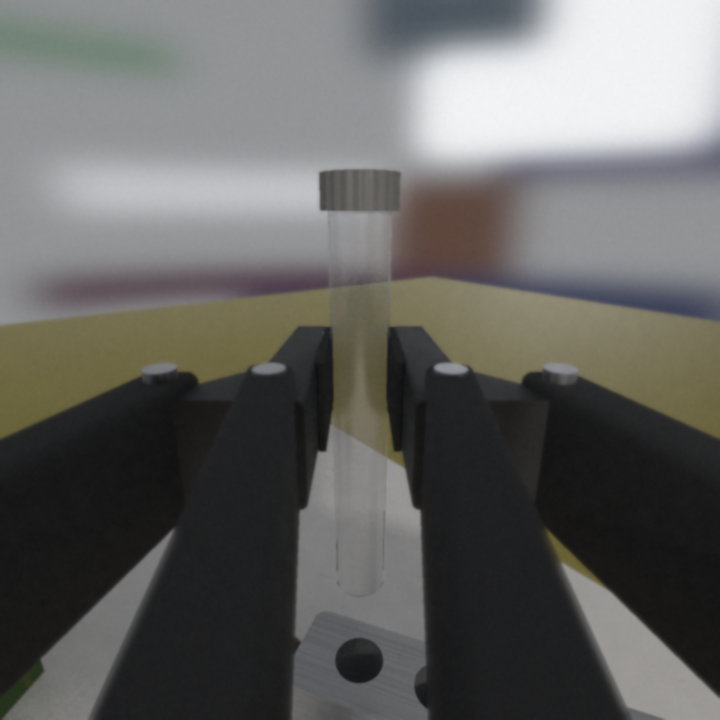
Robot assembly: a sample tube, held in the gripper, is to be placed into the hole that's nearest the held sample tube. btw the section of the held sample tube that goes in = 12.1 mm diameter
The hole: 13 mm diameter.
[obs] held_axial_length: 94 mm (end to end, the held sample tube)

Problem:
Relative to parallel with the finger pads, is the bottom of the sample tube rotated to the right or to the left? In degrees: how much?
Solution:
0°
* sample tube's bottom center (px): (360, 579)
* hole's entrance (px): (359, 659)
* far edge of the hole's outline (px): (359, 637)
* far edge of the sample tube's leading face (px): (360, 563)
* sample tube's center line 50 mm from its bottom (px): (360, 394)
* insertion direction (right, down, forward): [0.00, 0.95, 0.31]
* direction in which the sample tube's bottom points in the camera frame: [0.00, 0.95, 0.31]
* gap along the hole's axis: 27.4 mm
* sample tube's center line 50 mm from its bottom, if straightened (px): (360, 394)
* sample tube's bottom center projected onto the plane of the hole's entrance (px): (360, 660)
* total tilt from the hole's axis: 0°
